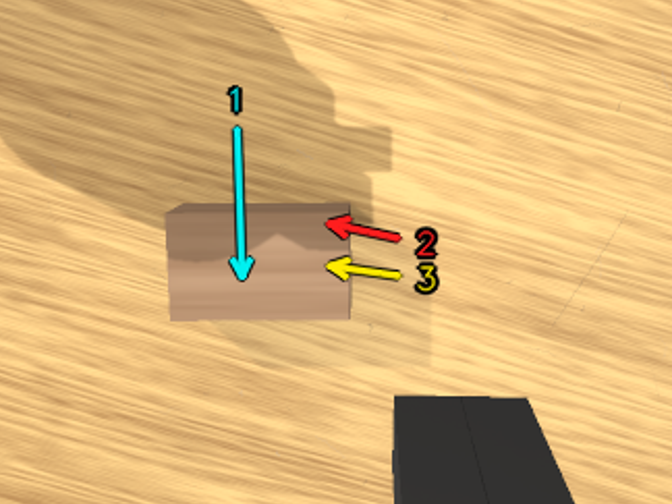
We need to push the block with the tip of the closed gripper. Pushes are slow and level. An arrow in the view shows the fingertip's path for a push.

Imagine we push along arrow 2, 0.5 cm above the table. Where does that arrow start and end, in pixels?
From (397, 238) to (330, 223)

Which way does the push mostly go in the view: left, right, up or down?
left

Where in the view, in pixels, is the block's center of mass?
(263, 259)

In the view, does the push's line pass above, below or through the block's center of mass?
Above it

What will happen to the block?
It slides, and turns counterclockwise by about 5° (seen from above).
